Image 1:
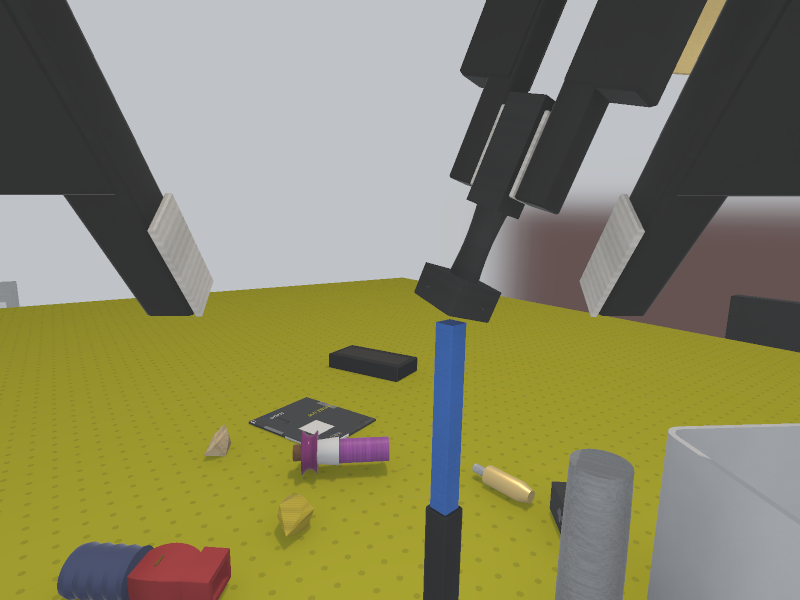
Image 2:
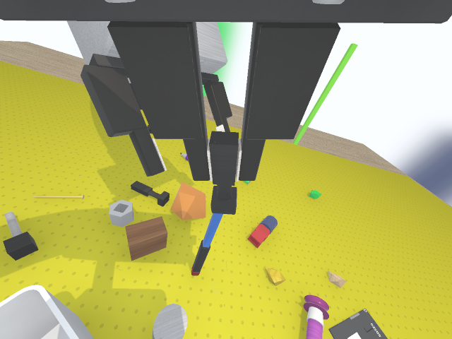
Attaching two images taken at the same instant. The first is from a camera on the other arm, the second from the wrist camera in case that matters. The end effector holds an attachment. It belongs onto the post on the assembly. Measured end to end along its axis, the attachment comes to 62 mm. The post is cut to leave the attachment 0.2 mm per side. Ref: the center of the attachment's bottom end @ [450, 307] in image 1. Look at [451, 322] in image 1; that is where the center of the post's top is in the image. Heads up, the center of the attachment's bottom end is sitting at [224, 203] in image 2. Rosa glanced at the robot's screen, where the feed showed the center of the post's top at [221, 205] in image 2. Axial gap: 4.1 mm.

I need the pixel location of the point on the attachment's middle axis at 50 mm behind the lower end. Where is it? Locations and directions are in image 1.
[519, 144]
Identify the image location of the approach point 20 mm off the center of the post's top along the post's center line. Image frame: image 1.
[453, 255]
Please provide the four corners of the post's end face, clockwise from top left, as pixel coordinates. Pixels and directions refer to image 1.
[435, 322], [449, 319], [466, 322], [452, 326]
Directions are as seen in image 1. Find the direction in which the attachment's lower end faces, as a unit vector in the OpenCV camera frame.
[-0.36, 0.91, 0.22]
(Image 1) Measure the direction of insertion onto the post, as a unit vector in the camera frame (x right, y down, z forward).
[-0.02, 0.98, 0.17]
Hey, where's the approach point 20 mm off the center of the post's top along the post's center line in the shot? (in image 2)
[228, 187]
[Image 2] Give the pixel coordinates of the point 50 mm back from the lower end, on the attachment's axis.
[224, 156]
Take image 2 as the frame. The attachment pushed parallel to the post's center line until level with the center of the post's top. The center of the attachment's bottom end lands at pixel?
[222, 206]
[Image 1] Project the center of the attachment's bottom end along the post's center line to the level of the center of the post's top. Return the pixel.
[450, 321]
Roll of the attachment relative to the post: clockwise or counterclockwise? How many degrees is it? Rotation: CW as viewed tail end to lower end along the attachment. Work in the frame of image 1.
Clockwise, 8 deg
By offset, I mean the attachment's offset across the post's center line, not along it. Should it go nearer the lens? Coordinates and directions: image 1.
Yes
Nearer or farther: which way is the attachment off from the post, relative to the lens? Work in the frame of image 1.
Farther
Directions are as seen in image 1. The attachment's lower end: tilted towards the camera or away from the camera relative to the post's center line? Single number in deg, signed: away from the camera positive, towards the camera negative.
1
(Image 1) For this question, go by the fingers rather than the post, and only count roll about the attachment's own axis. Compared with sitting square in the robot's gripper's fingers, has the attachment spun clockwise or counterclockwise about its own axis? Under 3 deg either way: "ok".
Clockwise
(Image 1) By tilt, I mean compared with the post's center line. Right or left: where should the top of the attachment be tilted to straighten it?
left
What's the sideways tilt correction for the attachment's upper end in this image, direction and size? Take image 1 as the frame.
Left, 20°
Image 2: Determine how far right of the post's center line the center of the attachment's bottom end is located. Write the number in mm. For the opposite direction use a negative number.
1.7
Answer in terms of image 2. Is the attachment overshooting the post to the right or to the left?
right
